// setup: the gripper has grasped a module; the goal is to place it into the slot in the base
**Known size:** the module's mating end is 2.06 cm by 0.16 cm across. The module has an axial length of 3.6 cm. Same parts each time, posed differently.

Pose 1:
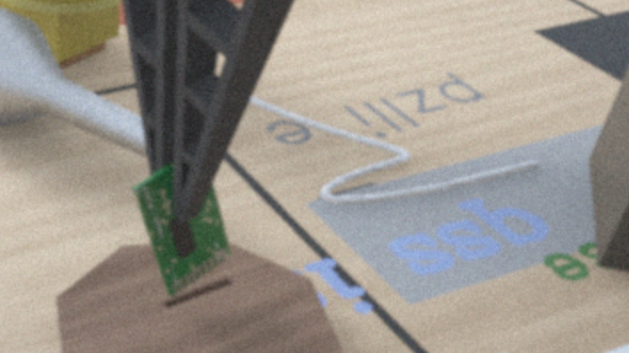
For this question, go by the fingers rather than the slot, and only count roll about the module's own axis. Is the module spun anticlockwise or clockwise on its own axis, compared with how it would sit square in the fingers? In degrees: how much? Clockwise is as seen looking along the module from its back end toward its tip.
Anticlockwise, 3.0 degrees
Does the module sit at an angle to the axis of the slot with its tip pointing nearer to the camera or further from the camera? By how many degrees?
Further, 3.9 degrees
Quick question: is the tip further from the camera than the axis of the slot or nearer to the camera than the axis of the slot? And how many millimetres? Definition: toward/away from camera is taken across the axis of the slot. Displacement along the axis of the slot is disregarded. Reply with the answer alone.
0 mm
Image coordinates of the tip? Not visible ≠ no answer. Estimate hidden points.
(200, 275)
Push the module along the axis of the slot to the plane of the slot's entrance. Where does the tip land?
(199, 292)

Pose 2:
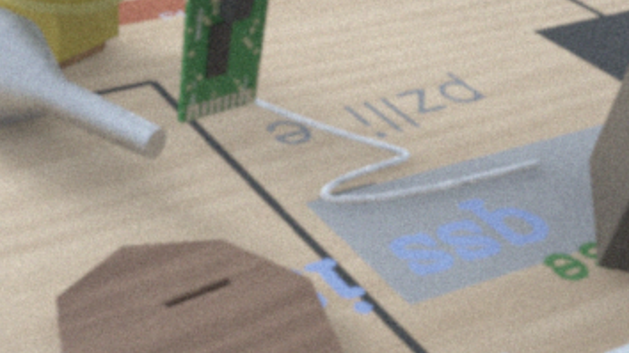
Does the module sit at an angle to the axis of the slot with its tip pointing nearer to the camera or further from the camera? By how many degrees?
0.0 degrees
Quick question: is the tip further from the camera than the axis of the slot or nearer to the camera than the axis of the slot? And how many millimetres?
0 mm
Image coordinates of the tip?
(217, 111)
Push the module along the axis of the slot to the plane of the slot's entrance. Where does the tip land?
(198, 292)

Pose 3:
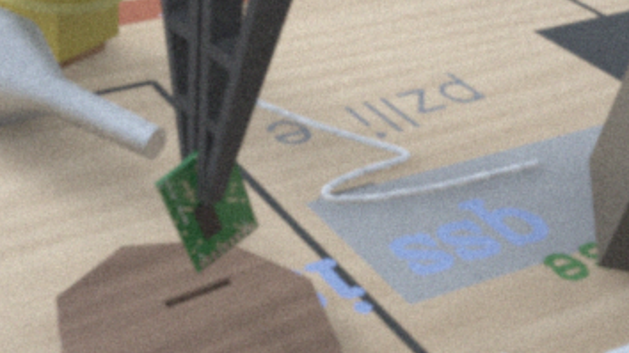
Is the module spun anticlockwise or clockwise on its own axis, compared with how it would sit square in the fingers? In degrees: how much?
Clockwise, 0.1 degrees
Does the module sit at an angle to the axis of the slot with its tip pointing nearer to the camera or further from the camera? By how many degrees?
Further, 16.2 degrees
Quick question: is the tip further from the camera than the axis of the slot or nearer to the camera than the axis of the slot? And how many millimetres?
Further, 6 mm
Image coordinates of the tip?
(227, 249)
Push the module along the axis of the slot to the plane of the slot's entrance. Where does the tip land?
(223, 281)

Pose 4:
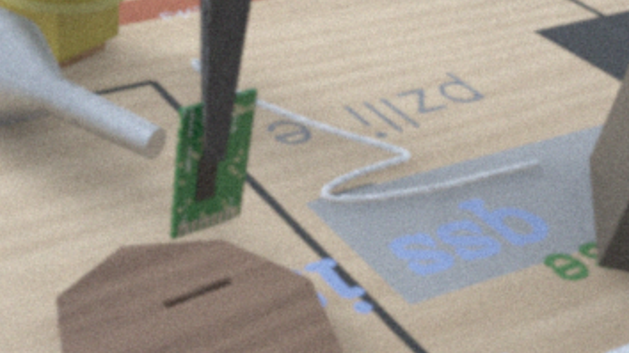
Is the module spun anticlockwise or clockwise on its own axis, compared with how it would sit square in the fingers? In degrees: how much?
Anticlockwise, 30.2 degrees
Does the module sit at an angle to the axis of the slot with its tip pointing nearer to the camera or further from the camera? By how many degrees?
Nearer, 0.1 degrees
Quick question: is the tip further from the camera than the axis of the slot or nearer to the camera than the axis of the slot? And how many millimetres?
0 mm
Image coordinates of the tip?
(205, 227)
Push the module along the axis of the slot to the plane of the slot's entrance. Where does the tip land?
(199, 292)
